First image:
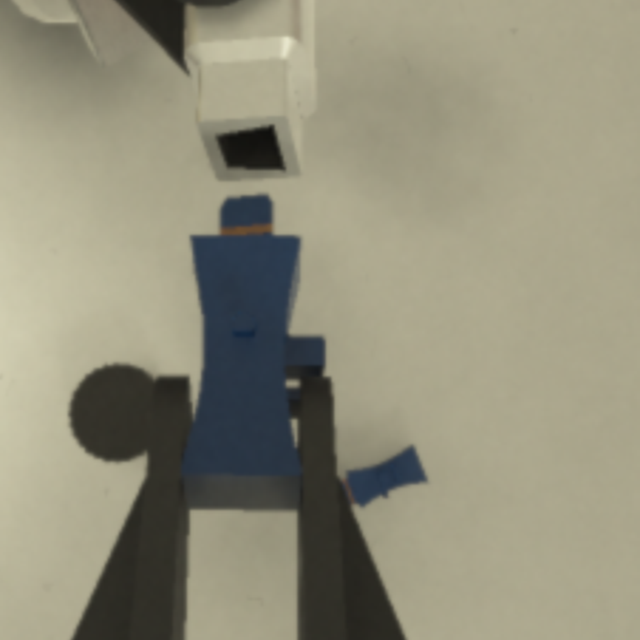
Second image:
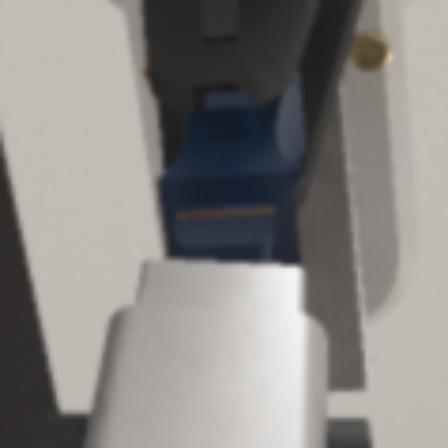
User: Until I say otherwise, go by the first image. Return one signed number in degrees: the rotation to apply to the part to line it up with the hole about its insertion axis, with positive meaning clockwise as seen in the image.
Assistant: -8

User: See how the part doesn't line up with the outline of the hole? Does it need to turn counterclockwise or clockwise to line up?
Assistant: counterclockwise

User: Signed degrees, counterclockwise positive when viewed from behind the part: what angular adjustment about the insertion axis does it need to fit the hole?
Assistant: +8
